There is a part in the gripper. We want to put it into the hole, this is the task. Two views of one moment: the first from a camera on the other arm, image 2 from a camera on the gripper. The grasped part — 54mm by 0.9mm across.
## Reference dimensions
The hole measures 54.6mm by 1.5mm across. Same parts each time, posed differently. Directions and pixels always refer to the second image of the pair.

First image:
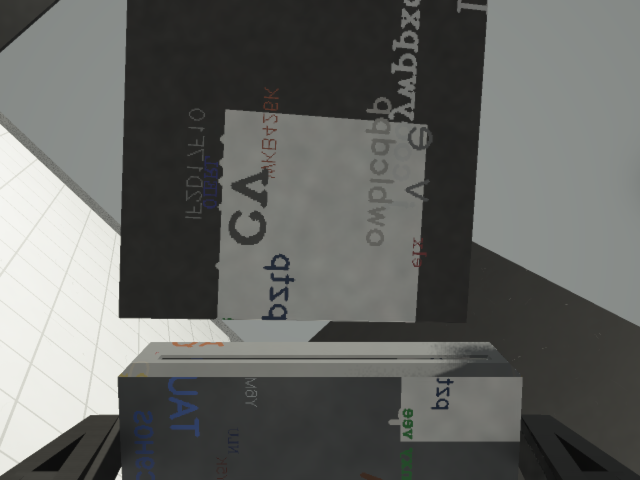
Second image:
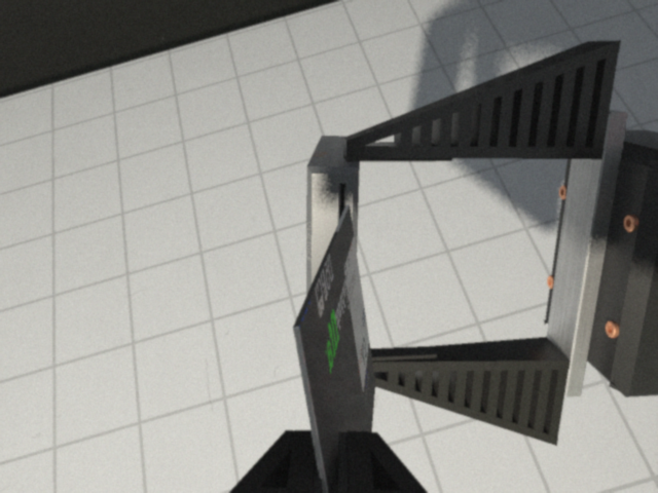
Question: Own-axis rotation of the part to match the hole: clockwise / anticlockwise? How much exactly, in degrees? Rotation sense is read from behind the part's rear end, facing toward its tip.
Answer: Clockwise, 10°
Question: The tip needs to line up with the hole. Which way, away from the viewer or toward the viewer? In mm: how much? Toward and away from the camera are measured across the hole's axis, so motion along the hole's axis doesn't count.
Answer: Toward, 3.6 mm
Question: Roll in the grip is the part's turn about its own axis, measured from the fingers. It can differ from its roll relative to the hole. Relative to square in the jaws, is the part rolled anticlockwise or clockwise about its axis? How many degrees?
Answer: Anticlockwise, 10°
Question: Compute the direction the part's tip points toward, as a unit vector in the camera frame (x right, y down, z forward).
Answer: [0.11, -0.26, 0.96]

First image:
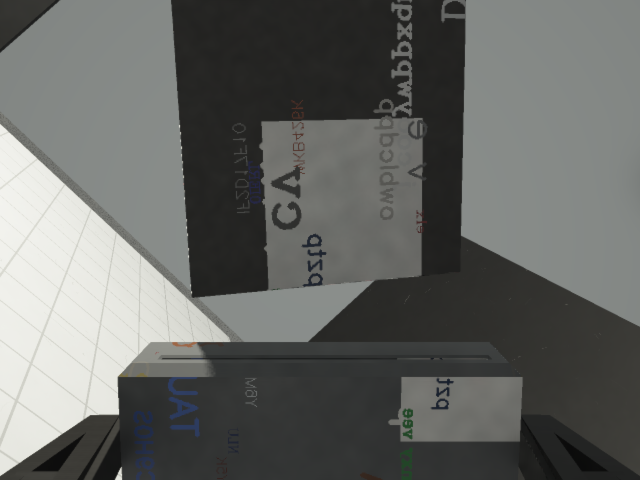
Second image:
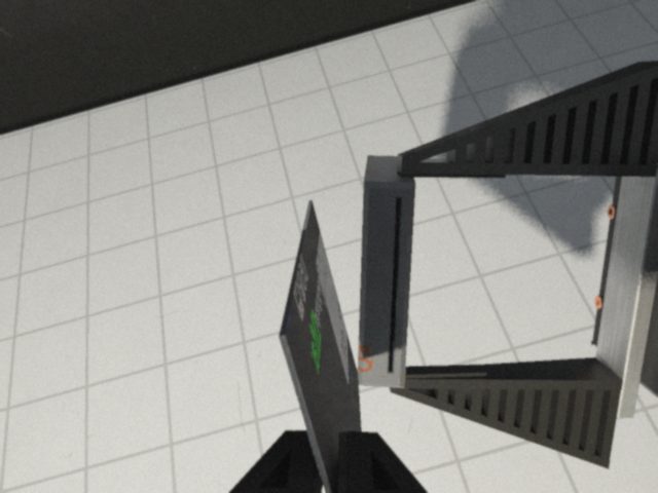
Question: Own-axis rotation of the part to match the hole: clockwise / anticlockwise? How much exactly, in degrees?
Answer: Clockwise, 15°
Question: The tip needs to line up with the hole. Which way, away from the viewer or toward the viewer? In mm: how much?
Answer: Away, 1.3 mm
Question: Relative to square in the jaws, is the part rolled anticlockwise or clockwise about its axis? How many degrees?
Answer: Anticlockwise, 15°
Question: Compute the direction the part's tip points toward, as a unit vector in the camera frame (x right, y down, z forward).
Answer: [0.02, -0.29, 0.96]

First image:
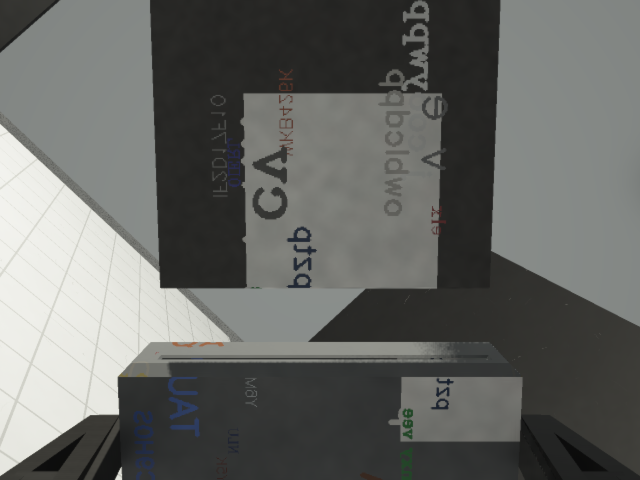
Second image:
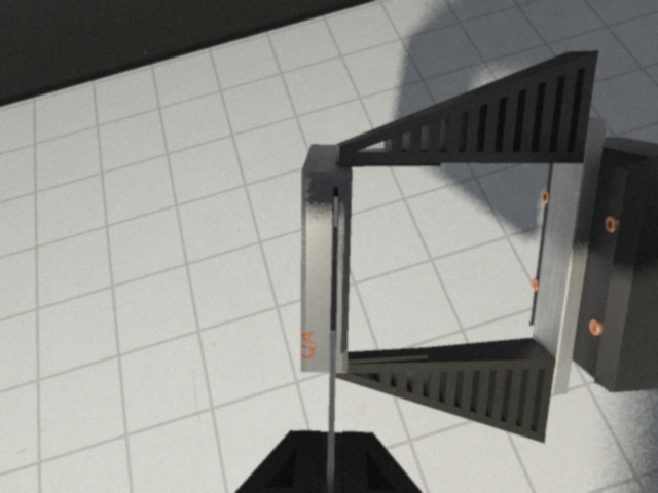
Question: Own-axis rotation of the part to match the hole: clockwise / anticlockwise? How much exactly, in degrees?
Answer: 0°
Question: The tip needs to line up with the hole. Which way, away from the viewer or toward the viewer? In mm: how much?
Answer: 0.0 mm
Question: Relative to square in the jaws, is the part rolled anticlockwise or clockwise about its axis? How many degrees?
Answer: 0°
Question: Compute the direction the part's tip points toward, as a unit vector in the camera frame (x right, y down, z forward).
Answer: [0.02, -0.29, 0.96]

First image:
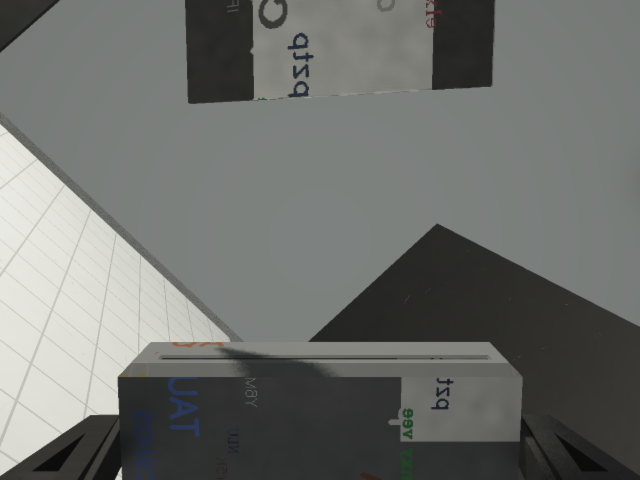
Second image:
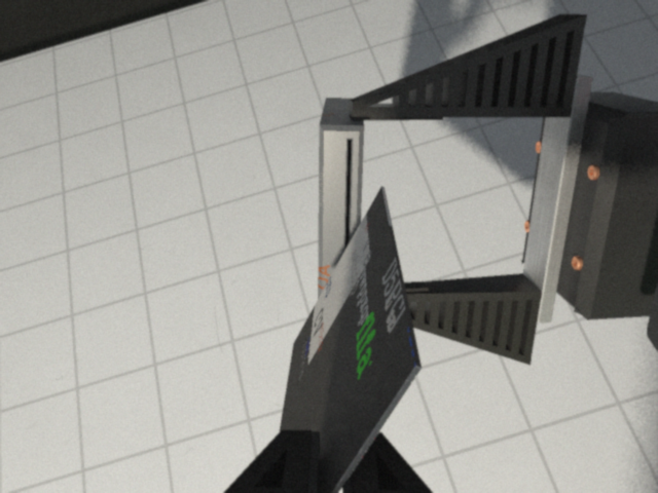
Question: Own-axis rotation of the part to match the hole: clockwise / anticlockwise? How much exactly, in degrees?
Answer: Anticlockwise, 26°
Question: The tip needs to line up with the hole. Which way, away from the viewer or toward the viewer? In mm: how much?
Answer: Toward, 0.4 mm
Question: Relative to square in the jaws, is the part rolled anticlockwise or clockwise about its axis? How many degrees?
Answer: Clockwise, 26°
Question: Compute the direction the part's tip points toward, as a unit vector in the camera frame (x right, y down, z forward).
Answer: [0.03, -0.37, 0.93]
